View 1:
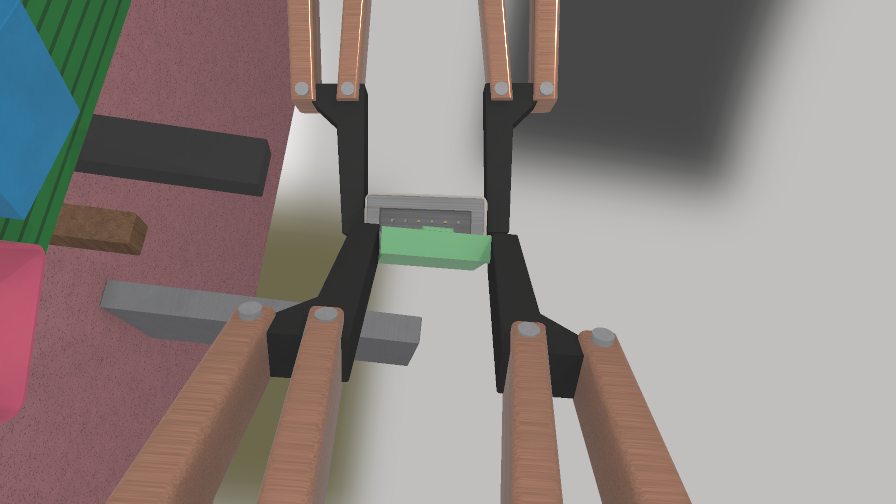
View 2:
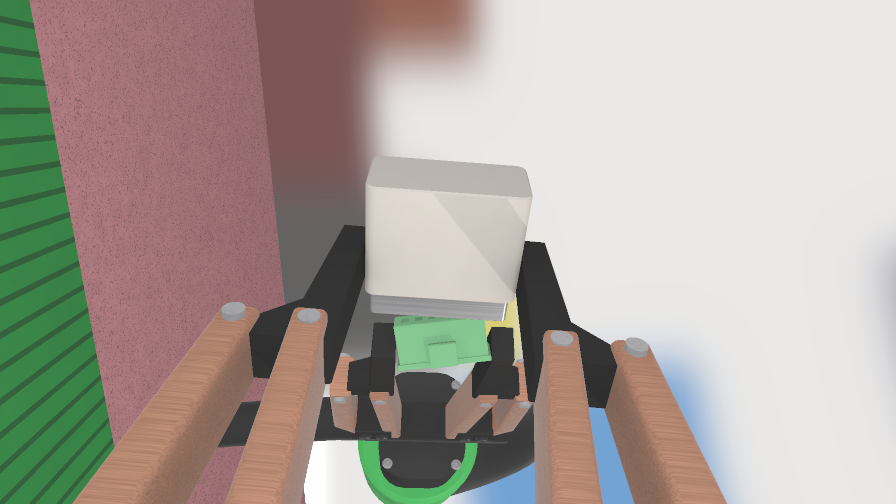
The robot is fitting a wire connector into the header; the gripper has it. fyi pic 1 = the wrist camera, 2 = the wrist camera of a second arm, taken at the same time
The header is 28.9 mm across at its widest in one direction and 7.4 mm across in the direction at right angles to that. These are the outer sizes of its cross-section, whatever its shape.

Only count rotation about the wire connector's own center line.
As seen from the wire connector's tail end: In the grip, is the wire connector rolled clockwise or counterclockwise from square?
counterclockwise
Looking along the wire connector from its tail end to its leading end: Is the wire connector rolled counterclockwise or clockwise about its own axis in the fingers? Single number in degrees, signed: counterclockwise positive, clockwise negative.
2
